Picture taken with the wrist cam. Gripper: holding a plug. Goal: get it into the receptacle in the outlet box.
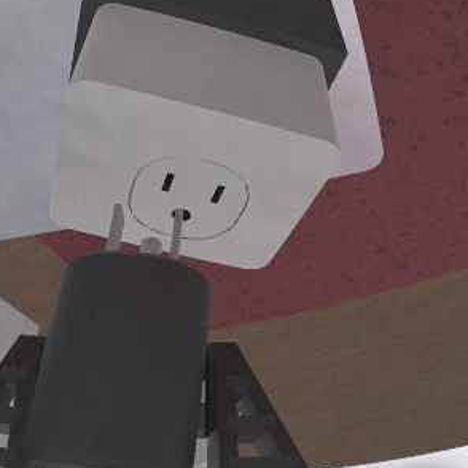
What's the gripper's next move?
Tilt the plug's rear end 4° nearer to the camera, pivoting on its tip. Twist it 15° clockwise, as seen from its rear end. Shift the plug 7.8 mm to the right and 9.0 mm further from the camera. Then slide it straight in.
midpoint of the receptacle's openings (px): (187, 201)
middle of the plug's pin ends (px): (150, 227)
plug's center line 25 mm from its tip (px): (134, 332)
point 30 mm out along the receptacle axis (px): (176, 306)
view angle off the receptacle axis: 50°
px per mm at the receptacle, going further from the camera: 2.6
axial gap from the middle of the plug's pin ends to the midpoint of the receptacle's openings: 16.2 mm
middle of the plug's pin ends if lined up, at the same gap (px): (181, 254)
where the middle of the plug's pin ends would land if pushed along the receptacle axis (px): (158, 173)
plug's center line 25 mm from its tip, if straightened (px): (134, 328)
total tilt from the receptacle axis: 4°
